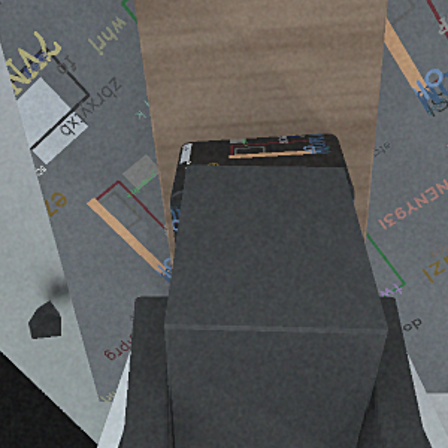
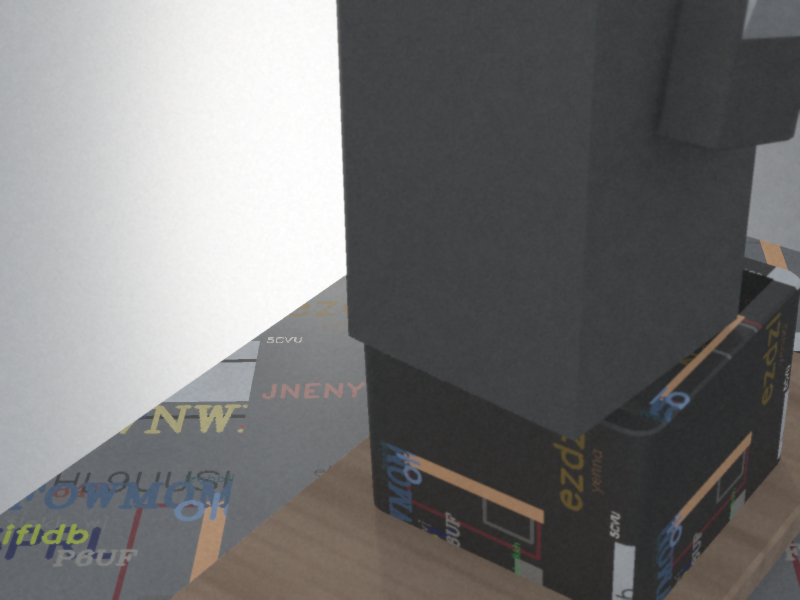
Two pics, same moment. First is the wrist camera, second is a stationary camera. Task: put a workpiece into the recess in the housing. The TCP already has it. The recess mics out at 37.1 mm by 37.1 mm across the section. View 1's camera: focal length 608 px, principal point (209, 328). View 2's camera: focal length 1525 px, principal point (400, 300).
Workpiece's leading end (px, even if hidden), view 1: (260, 231)
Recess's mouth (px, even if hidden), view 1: (263, 265)
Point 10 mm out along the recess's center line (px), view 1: (264, 288)
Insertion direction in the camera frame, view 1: [0.04, -0.63, 0.78]
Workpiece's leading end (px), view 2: (543, 331)
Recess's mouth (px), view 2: (584, 299)
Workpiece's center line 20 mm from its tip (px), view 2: (549, 190)
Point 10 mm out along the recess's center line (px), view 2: (586, 234)
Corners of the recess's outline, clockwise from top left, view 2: (389, 321), (541, 206), (774, 278), (637, 415)
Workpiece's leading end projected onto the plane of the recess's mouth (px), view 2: (543, 337)
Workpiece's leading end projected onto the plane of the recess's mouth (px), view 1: (260, 229)
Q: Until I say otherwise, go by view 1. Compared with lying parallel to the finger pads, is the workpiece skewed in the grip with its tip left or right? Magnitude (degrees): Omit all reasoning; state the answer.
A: 2 deg right
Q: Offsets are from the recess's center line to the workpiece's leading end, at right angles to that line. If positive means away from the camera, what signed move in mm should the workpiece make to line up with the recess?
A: +10.6 mm
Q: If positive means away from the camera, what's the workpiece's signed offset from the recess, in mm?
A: -10.6 mm
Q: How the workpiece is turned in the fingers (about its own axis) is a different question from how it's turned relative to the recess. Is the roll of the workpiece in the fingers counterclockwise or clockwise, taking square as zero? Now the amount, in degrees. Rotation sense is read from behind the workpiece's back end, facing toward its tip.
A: 0 deg
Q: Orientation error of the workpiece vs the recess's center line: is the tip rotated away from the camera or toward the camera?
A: Toward
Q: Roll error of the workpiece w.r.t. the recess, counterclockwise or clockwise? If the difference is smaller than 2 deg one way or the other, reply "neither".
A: Clockwise
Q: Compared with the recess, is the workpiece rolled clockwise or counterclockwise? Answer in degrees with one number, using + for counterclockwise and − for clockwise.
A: -5
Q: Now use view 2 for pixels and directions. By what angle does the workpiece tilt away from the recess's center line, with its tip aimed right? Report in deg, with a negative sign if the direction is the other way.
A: -1
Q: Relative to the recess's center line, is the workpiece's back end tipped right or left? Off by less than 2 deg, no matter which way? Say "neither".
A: neither
